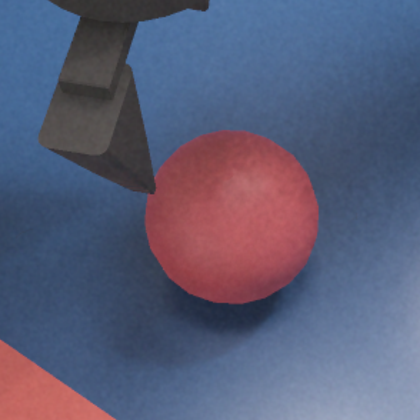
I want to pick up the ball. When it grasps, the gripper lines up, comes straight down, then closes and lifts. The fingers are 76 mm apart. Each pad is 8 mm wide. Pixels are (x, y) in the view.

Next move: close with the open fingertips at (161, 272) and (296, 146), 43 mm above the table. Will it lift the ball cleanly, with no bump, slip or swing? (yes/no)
yes
